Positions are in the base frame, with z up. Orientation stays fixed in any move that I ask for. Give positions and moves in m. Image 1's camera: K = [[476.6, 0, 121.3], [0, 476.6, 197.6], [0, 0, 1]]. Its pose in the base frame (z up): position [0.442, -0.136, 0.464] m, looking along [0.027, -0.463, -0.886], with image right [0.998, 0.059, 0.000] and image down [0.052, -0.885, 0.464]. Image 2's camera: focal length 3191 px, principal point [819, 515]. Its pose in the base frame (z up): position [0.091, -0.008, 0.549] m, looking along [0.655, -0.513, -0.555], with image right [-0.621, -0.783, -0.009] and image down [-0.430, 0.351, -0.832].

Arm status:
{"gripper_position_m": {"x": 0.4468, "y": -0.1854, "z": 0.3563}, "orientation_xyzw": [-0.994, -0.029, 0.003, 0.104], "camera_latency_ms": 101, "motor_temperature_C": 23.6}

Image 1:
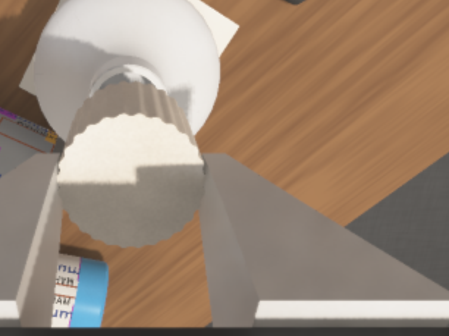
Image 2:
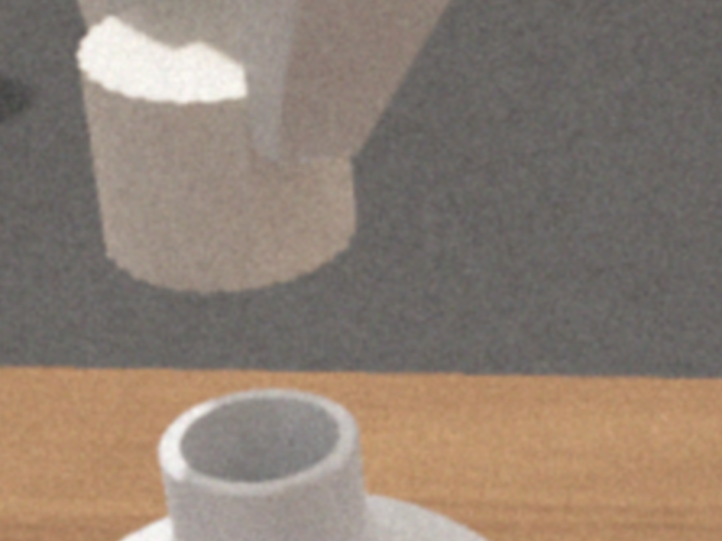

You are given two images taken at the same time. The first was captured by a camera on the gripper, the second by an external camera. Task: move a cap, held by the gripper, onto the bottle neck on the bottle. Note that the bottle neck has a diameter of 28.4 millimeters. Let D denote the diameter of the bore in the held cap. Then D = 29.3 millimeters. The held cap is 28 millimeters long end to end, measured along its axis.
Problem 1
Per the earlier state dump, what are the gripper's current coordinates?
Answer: {"x": 0.4468, "y": -0.1854, "z": 0.3563}
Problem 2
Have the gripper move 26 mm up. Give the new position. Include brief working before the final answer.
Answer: Now at {"x": 0.4468, "y": -0.1854, "z": 0.3563}
Move by {"x": 0.0000, "y": 0.0000, "z": 0.0260}
x: 0.4468 + 0.0000 = 0.4468
y: -0.1854 + 0.0000 = -0.1854
z: 0.3563 + 0.0260 = 0.3823
=> {"x": 0.4468, "y": -0.1854, "z": 0.3823}
